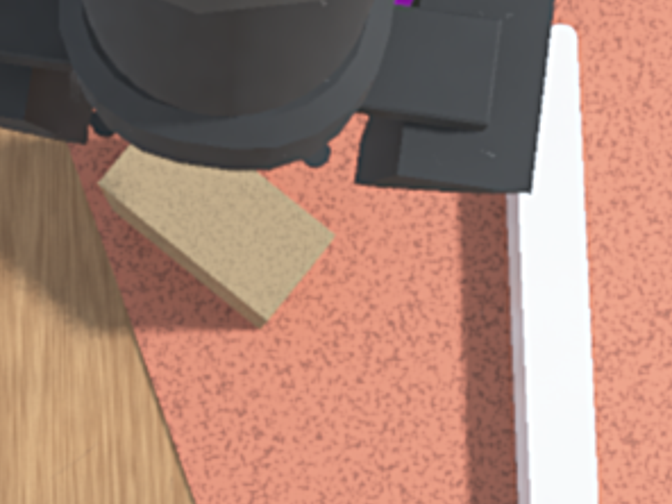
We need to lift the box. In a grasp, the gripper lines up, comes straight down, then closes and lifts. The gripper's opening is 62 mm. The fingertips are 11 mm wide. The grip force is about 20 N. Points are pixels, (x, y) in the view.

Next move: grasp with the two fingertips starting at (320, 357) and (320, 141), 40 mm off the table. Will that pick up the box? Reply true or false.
false
